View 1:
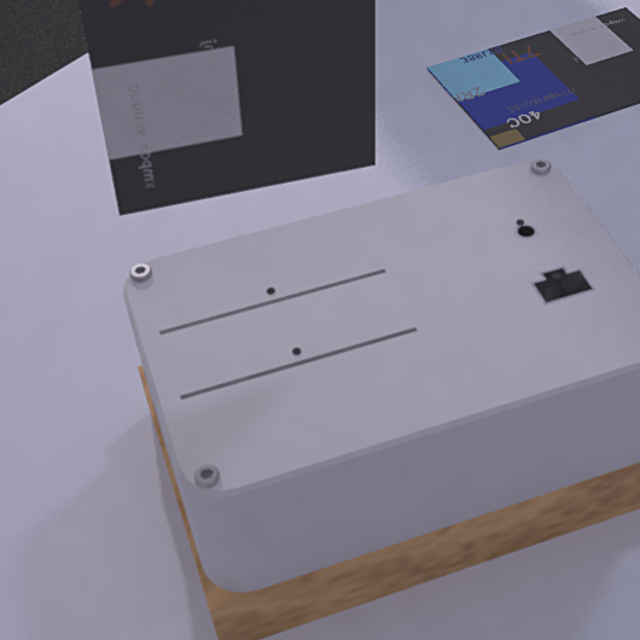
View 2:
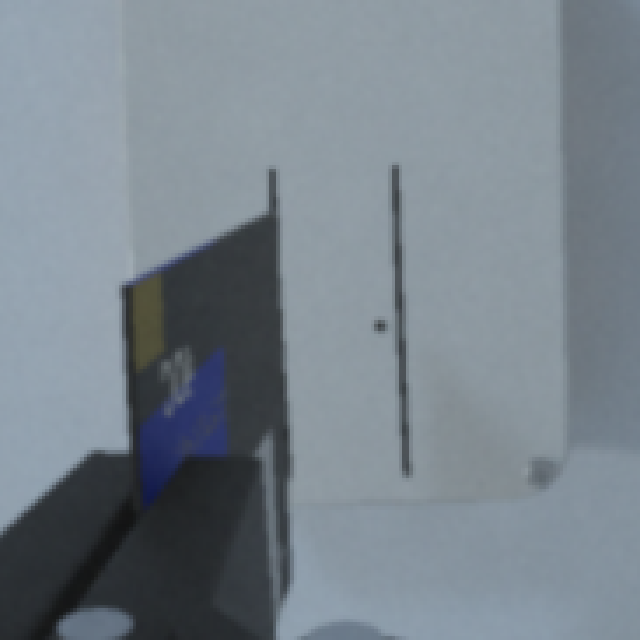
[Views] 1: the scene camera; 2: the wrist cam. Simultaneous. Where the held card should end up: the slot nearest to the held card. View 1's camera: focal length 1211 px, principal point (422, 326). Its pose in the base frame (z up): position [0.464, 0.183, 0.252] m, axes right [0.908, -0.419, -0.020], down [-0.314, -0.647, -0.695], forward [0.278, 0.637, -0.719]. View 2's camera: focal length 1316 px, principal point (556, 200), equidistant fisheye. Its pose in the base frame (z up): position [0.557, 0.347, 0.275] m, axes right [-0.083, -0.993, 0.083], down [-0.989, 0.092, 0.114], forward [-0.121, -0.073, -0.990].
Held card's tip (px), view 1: (250, 189)
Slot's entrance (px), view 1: (275, 301)
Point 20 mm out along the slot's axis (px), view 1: (265, 236)
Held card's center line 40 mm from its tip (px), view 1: (235, 16)
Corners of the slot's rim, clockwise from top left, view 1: (163, 330), (380, 269), (382, 273), (164, 333)
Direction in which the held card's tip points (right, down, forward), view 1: [-0.03, 0.71, 0.70]
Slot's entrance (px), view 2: (279, 327)
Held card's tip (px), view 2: (281, 398)
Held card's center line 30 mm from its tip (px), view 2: (249, 450)
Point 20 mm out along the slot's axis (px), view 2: (264, 354)
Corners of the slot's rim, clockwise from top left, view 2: (268, 174), (276, 174), (292, 474), (285, 474)
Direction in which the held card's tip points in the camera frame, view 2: [-0.08, -0.06, 1.00]
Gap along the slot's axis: 38 mm
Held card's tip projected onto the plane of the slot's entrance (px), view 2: (307, 340)
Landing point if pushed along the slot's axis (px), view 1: (270, 317)

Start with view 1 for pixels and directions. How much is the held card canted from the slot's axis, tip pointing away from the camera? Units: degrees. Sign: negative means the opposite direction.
-0.8

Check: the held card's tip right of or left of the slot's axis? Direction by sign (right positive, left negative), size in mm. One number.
-2

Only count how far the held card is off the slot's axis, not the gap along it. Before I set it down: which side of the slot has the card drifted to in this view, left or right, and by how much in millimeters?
Left, 2 millimeters

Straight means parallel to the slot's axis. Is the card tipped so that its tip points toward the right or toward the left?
Its tip points toward the left.

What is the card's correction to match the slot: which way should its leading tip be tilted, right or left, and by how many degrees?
Right, 3.0 degrees

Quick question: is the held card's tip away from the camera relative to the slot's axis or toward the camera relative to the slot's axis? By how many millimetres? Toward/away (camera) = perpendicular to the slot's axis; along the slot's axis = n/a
Toward, 5 mm

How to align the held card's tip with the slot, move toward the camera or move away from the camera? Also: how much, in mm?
Away, 5 mm

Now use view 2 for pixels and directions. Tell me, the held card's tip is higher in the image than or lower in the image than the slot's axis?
Lower

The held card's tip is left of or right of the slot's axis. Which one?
Right

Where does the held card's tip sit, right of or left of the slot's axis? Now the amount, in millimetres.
Right, 5 mm
